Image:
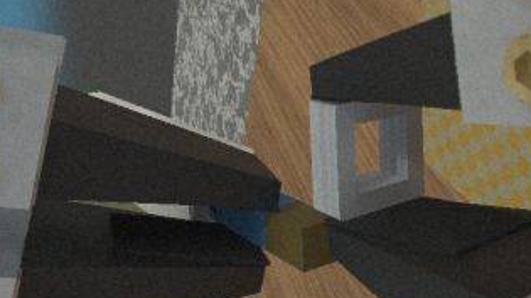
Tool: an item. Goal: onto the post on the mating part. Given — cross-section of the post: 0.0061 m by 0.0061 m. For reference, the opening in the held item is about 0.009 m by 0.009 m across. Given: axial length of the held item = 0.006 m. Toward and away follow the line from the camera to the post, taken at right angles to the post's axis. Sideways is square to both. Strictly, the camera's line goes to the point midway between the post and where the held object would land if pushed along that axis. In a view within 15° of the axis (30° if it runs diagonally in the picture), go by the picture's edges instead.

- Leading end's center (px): [354, 144]
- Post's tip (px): [321, 244]
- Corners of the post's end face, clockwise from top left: [301, 228], [337, 217], [339, 260], [303, 272]
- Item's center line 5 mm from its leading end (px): [378, 151]
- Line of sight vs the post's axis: 42°
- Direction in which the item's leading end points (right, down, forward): [-0.56, -0.04, 0.83]
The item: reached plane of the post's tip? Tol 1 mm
Yes
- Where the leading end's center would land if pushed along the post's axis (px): [353, 144]
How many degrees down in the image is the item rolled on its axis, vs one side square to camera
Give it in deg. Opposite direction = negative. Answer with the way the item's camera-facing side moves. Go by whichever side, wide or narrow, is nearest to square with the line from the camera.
23
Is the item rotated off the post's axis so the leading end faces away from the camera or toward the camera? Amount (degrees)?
0°
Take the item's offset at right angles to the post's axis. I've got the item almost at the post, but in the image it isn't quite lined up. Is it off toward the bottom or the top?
top
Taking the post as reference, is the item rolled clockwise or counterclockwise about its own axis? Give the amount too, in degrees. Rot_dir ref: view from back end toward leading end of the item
0°
